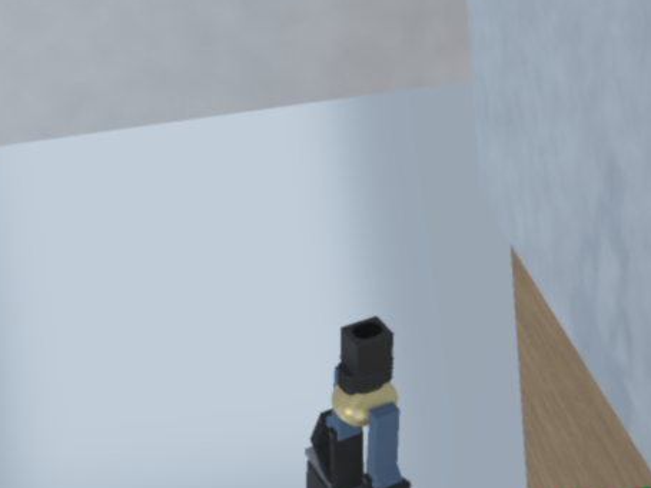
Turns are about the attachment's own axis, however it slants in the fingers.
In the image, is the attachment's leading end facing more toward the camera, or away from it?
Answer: toward
